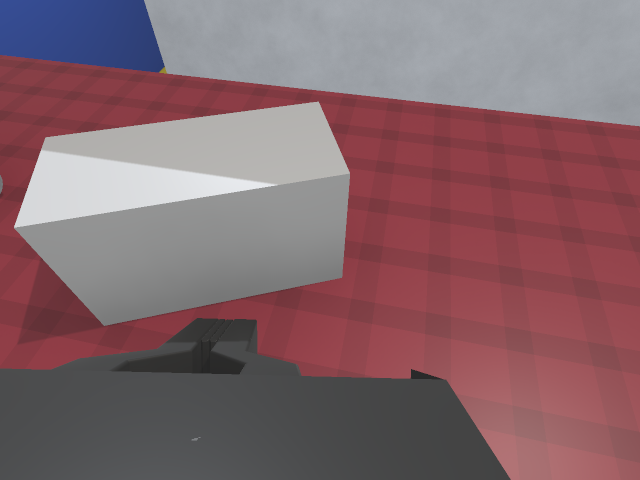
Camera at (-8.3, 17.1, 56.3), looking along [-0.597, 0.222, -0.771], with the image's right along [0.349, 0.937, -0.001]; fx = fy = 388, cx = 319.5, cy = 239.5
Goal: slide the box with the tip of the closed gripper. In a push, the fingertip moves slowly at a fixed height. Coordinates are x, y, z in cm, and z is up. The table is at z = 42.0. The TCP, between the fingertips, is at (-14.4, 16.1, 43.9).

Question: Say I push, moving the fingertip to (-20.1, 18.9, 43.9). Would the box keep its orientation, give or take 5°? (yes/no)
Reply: no

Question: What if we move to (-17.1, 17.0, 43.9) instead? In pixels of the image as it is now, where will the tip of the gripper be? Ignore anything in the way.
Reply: (236, 282)

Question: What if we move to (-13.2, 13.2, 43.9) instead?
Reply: (140, 422)

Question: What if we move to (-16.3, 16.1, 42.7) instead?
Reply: (222, 322)

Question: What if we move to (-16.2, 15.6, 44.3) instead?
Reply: (201, 305)

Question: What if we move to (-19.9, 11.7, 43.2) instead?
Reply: (93, 273)

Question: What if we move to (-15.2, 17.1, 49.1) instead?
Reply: (222, 223)

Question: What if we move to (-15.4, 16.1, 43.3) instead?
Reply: (224, 335)

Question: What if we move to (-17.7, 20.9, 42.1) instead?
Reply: (326, 268)
